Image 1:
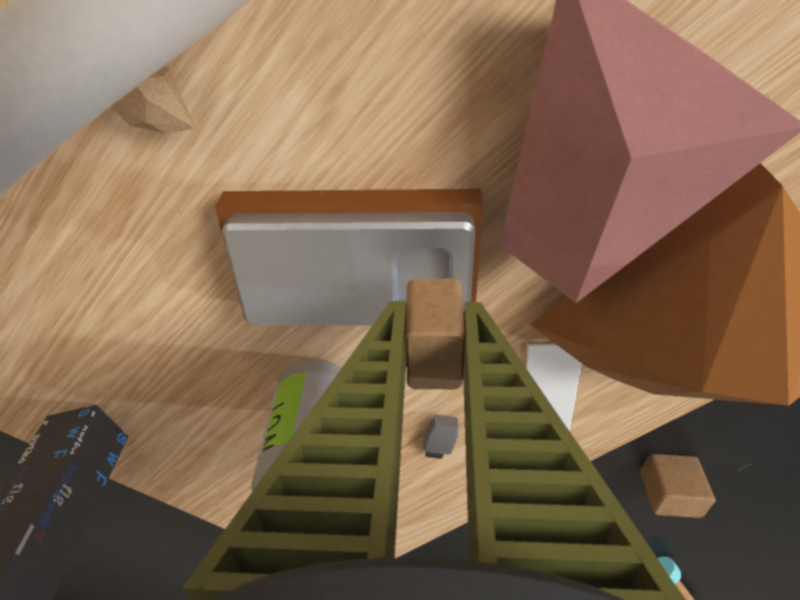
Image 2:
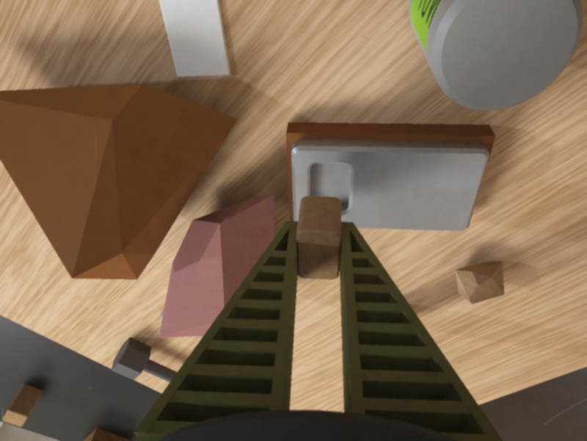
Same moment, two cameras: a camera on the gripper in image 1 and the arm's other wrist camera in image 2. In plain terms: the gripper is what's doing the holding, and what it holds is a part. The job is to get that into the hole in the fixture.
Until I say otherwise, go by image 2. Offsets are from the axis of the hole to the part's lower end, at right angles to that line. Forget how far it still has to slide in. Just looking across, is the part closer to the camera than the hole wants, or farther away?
farther away
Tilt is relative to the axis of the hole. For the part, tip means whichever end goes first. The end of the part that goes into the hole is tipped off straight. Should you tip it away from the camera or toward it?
toward
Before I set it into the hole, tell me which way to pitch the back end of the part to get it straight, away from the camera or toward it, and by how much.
Away from the camera by 3°
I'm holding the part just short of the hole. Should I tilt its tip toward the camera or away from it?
Toward the camera.
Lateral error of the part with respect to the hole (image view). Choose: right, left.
Left
